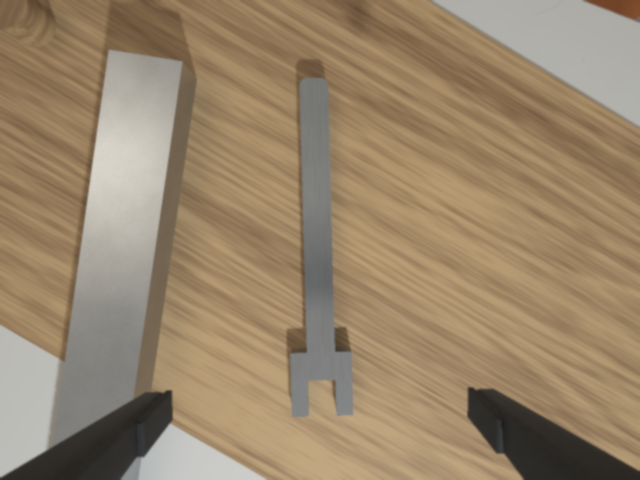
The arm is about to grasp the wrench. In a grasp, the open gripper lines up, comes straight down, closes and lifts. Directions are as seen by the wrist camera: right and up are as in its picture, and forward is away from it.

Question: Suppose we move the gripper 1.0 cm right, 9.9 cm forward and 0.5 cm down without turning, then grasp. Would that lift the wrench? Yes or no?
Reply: Yes
